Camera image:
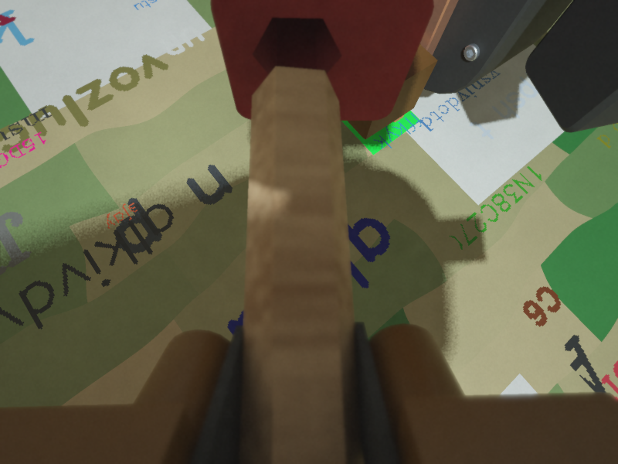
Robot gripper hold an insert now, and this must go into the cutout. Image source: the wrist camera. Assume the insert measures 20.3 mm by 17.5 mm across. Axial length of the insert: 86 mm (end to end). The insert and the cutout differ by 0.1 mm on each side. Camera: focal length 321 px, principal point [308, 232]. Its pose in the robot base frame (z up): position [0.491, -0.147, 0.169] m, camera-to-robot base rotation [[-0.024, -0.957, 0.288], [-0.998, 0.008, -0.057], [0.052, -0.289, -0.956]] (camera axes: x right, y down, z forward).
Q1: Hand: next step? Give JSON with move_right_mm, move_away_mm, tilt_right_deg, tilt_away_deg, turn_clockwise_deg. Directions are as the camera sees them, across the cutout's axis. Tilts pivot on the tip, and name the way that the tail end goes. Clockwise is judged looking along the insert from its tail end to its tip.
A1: {"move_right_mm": 0.4, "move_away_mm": -4.2, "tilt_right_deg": 0, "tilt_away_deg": 0, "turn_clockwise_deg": -5}
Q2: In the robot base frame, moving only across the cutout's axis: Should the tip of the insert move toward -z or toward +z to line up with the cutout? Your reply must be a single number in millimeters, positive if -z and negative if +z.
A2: -4.2
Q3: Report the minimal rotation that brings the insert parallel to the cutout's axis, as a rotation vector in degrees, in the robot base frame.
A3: [0, 0, 0]
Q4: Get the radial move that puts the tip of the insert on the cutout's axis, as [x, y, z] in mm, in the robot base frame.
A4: [0.2, -0.3, 4.2]
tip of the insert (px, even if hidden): [296, 97]
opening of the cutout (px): [297, 55]
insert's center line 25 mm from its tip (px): [298, 194]
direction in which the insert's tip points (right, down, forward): [-0.03, -0.94, 0.33]
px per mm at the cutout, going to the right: 4.4
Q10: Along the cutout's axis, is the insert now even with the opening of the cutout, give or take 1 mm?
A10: no
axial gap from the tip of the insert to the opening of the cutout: 8.1 mm
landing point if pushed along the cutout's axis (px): [295, 70]
